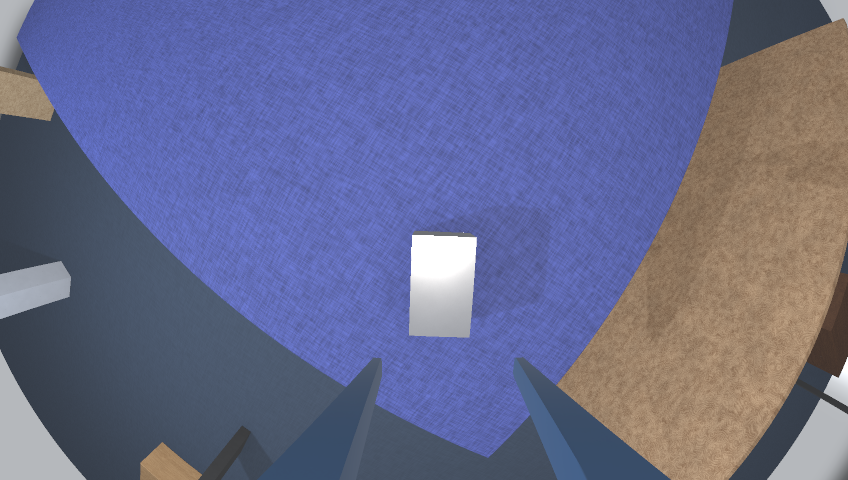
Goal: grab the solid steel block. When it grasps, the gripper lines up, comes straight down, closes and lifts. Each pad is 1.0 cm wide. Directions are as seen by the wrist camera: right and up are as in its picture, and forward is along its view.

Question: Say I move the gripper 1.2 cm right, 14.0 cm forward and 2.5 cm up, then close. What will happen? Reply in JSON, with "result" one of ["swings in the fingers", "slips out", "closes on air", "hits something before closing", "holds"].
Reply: {"result": "hits something before closing"}

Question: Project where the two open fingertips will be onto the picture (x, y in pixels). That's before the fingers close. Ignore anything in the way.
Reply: (414, 279) and (485, 279)

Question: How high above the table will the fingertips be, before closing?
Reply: 1.3 cm
